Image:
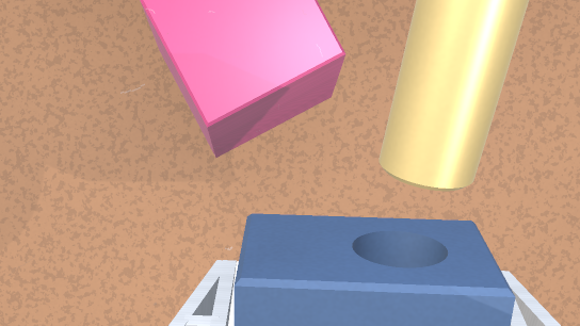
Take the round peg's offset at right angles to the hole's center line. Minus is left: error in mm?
2 mm

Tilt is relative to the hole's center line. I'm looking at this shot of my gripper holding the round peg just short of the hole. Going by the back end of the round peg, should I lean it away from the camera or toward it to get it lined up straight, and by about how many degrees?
Away from the camera, 3°

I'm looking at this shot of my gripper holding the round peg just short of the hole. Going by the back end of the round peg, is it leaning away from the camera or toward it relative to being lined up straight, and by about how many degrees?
Toward the camera, 3°

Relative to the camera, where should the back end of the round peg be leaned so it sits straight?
Away from the camera

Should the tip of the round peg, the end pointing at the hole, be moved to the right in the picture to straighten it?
Yes

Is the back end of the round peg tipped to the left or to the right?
right

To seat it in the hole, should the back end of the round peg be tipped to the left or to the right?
left

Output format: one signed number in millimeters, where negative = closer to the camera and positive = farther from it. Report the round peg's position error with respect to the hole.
-6

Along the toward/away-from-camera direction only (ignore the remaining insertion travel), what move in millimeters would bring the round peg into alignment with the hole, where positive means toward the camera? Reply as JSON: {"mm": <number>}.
{"mm": -6}

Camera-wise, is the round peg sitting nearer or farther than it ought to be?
nearer
